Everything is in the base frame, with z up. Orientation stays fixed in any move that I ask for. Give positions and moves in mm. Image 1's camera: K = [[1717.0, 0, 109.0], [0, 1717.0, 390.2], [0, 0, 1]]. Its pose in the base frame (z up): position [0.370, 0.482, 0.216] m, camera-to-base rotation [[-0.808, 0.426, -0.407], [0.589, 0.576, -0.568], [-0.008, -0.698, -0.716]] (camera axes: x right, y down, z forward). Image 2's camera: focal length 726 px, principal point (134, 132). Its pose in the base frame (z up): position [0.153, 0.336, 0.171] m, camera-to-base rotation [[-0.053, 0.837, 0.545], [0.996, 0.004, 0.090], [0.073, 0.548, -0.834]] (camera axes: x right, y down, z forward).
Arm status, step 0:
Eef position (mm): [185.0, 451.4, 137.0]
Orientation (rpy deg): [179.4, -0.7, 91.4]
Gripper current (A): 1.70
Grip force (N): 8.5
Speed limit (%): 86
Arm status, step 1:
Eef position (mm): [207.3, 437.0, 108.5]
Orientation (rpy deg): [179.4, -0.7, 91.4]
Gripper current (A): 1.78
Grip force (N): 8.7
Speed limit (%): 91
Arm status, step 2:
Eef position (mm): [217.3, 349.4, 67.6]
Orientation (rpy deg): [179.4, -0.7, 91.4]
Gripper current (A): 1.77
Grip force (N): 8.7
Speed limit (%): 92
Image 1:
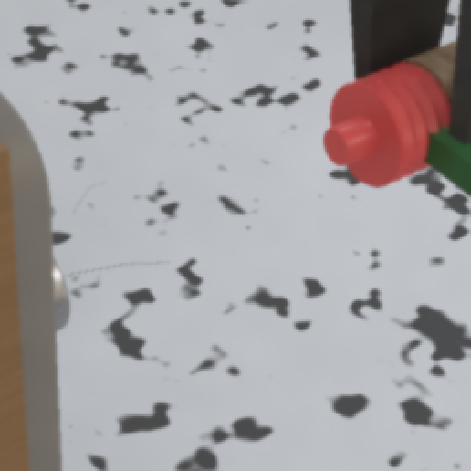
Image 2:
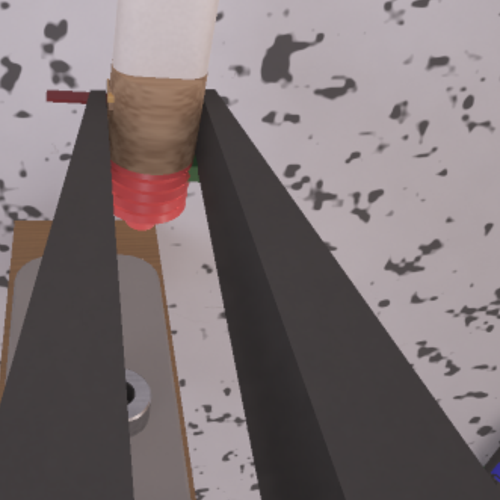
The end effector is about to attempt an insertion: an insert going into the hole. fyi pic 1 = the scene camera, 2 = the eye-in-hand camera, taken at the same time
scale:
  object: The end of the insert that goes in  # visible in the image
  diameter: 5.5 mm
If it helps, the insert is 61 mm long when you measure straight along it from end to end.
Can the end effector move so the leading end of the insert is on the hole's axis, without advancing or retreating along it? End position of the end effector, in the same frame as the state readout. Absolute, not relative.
[217.3, 347.7, 67.9]
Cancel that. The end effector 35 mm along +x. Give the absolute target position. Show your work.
Now at [217.3, 349.4, 67.6]
Move by [35.0, 0.0, 0.0]
x: 217.3 + 35.0 = 252.3
y: 349.4 + 0.0 = 349.4
z: 67.6 + 0.0 = 67.6
=> [252.3, 349.4, 67.6]
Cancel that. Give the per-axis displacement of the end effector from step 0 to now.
[32.3, -102.0, -69.4]
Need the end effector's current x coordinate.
217.3 mm
